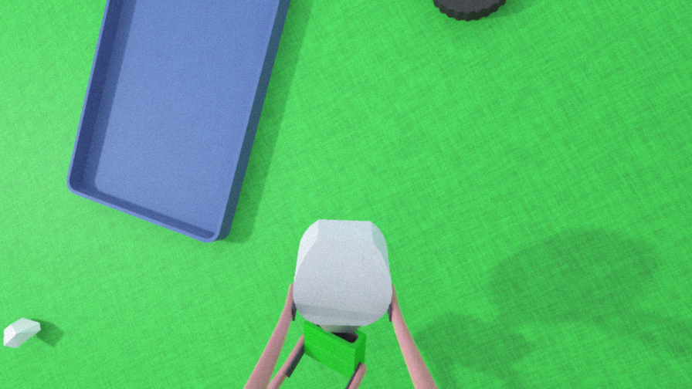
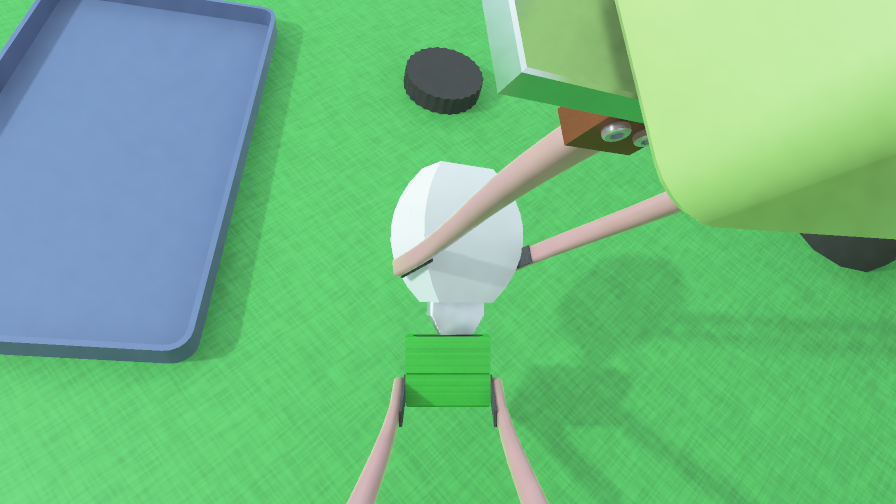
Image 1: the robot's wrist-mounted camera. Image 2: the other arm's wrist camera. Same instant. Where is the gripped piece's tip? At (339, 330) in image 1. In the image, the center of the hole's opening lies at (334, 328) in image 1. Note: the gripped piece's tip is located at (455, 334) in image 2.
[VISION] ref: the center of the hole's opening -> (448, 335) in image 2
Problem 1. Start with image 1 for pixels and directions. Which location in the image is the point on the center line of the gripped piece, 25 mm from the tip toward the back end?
(341, 292)
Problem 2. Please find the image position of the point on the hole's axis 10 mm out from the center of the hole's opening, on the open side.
(334, 314)
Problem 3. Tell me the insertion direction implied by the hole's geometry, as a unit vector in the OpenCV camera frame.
[-0.02, 0.84, 0.54]
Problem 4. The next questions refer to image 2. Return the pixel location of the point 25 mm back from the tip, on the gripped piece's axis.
(456, 264)
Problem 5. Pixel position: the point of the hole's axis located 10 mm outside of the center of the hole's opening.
(448, 307)
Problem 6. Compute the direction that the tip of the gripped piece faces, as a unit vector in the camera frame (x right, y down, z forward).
[-0.01, 1.00, -0.08]
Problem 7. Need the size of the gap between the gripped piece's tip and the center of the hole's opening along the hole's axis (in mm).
0.3
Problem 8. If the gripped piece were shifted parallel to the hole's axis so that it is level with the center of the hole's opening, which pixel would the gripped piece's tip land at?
(455, 335)
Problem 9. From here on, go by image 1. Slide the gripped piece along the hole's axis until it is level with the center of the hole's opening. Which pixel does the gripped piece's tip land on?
(339, 330)
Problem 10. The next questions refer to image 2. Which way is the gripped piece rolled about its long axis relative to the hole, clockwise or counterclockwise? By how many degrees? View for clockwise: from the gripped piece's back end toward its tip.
31° counterclockwise
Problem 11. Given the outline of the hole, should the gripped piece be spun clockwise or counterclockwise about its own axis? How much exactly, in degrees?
31° clockwise
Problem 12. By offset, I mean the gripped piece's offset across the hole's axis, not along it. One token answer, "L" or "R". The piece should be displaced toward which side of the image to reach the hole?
L
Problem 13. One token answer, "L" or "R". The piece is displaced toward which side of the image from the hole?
R
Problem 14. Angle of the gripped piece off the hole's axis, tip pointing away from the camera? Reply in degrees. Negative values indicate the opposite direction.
-2
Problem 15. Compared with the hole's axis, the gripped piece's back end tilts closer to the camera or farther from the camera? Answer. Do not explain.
Farther
